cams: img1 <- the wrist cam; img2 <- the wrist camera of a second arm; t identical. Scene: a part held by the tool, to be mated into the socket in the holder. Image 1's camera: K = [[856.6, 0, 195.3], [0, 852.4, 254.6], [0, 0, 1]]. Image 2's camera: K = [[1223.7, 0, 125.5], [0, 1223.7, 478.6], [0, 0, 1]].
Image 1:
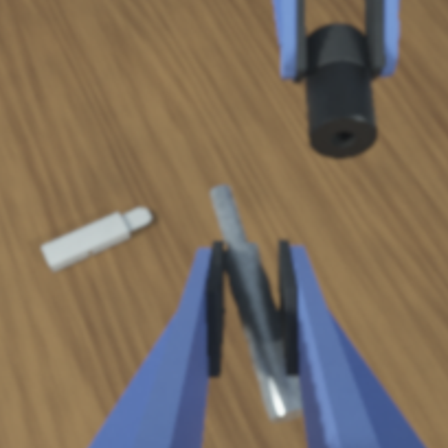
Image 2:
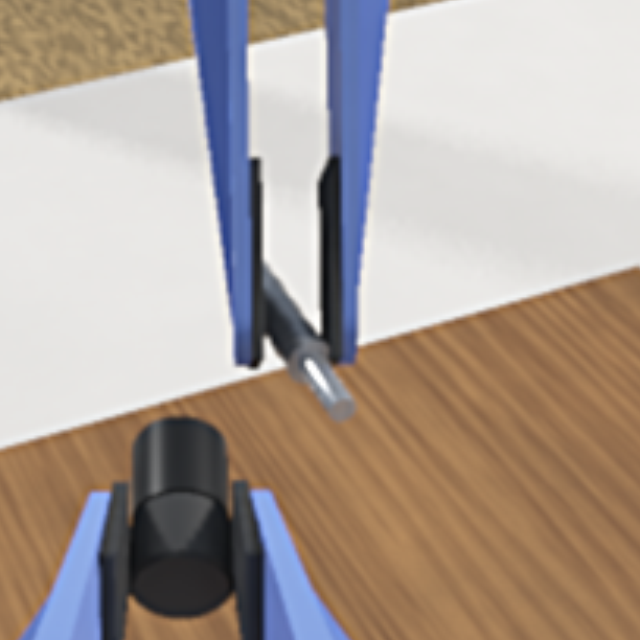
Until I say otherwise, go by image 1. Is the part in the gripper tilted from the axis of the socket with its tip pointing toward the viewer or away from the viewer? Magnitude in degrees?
toward, 8 degrees
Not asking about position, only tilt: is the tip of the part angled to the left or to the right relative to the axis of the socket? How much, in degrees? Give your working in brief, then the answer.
Tip at (220, 190)
50 mm back along its center line: (285, 399)
If it were straight, that would be at (219, 398)
The difference has a component of 63.8 px to the right
At about 5.04 px/mm, that's 63.8 / 5.04 = 12.7 mm
Its rear end leans asin(12.7 / 50) = 15° that way, so its tip points to the left
=> left, 15 degrees
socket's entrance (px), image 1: (343, 139)
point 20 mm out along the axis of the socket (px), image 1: (349, 211)
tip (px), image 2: (342, 410)
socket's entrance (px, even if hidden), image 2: (179, 449)
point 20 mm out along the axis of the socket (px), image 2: (178, 371)
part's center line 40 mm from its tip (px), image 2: (267, 300)
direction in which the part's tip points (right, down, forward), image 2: [0.23, 0.59, -0.78]
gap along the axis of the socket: 11.8 mm
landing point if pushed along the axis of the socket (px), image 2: (350, 457)
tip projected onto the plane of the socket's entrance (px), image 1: (220, 149)
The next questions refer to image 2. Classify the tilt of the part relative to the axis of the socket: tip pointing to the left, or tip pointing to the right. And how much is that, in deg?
right, 16 degrees
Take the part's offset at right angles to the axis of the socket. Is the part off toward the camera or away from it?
away
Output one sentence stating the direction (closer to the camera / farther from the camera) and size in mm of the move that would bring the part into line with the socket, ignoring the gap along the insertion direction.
Move it 5.2 mm closer to the camera.
